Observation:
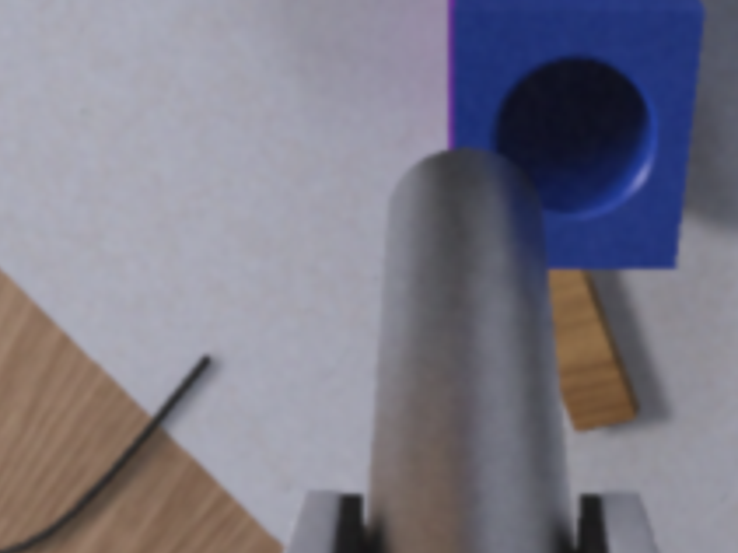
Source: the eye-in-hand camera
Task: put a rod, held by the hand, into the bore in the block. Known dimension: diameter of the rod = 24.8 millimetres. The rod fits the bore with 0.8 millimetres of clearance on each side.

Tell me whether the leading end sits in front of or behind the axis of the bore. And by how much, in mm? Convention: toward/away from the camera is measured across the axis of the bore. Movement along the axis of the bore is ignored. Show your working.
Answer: Leading end at [464, 221], bore at [573, 140]
Gap along the axis ≈ 22.6 mm
Pushed straight in, it lands at [465, 168]
Its miss has a component of 17.0 px away from the viewer
Scale that way ≈ 5.78 px/mm
Offset = 17.0 / 5.78 = 2.9 mm
Answer: Behind, 2.9 mm

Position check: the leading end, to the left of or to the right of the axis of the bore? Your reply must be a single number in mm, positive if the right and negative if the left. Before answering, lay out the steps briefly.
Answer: Leading end at [464, 221], bore at [573, 140]
Gap along the axis ≈ 22.6 mm
Pushed straight in, it lands at [465, 168]
Its miss has a component of 110.0 px to the left
Scale that way ≈ 5.89 px/mm
Offset = 110.0 / 5.89 = 18.7 mm
Answer: -18.7

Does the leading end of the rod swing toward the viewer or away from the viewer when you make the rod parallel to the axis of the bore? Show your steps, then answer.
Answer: If it were straight, the rod would be seen about 23° from end-on
It's seen about 29° from end-on
Its rear end leans 29 - 23 = 6° away from the viewer, so its leading end points toward the viewer
Answer: Away

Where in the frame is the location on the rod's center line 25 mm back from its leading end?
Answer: [465, 307]

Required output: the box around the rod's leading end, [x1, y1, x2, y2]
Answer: [386, 148, 542, 289]

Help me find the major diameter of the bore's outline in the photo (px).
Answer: 160 px

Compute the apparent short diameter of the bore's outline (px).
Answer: 150 px

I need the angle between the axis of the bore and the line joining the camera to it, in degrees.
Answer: 20°

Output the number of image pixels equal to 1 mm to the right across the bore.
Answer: 6.0

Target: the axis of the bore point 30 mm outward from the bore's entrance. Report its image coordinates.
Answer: [584, 211]

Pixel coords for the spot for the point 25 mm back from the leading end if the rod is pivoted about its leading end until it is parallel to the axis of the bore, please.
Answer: [463, 292]
